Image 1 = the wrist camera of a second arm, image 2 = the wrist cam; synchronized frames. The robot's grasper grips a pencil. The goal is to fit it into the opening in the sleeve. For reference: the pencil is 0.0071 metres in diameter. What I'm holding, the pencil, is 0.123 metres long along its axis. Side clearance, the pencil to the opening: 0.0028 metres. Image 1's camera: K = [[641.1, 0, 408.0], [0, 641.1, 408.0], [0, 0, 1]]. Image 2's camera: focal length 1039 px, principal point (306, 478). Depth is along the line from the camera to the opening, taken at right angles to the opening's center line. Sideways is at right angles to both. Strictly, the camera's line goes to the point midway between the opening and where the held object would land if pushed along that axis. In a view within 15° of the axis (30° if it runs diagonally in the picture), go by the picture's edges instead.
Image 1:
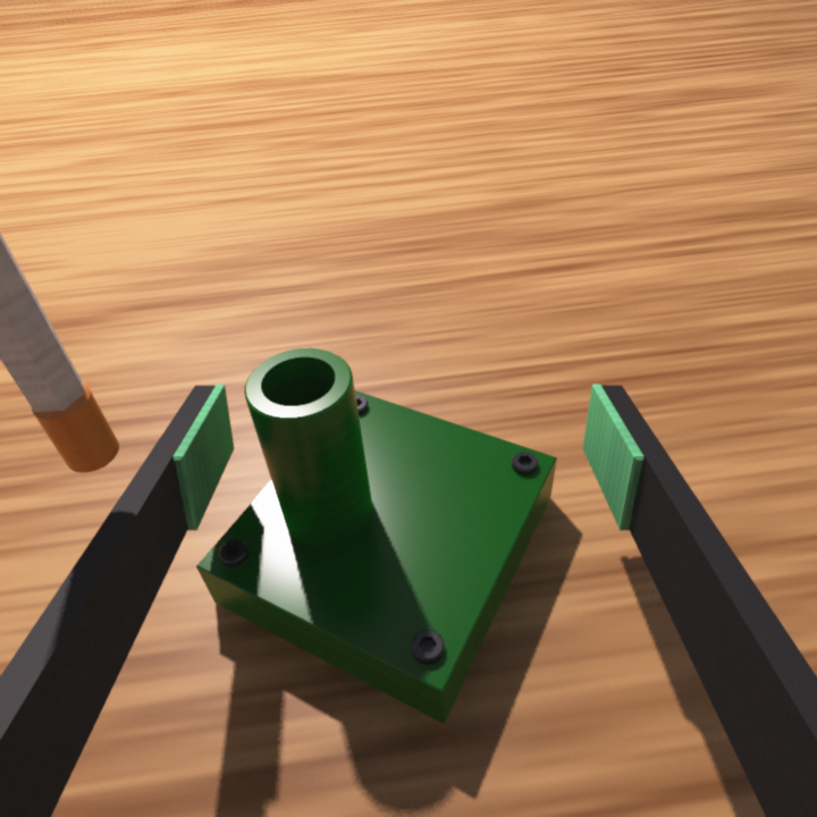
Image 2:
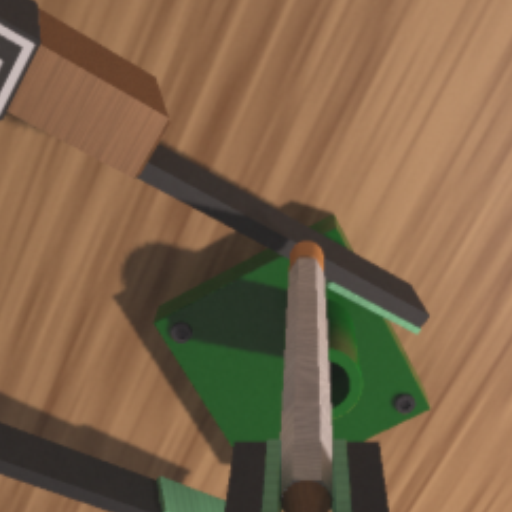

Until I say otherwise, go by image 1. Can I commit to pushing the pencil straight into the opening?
Not yet. Shift the pencil 31.8 mm right and 8.3 mm to the far side. Then guide it straight in.
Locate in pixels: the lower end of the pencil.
(95, 457)
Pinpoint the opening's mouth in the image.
(298, 380)
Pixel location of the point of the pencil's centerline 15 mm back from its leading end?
(48, 378)
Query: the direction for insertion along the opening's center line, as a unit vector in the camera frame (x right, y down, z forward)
[0.06, 0.72, 0.69]
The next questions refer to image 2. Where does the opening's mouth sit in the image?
(323, 385)
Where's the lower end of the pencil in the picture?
(306, 256)
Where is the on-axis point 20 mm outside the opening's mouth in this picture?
(326, 421)
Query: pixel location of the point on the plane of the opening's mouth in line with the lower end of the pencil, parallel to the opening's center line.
(306, 248)
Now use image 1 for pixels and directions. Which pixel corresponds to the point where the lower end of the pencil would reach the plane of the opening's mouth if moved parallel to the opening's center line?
(112, 485)
